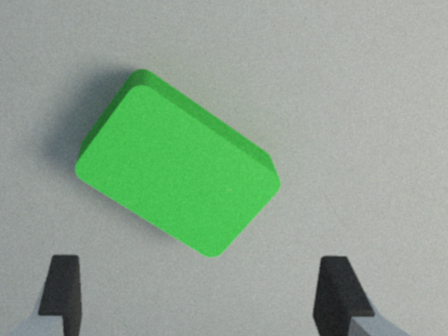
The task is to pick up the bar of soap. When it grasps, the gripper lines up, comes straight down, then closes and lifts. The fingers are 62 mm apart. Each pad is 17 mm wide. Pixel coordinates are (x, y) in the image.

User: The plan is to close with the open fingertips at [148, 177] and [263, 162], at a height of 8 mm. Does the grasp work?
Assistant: No.
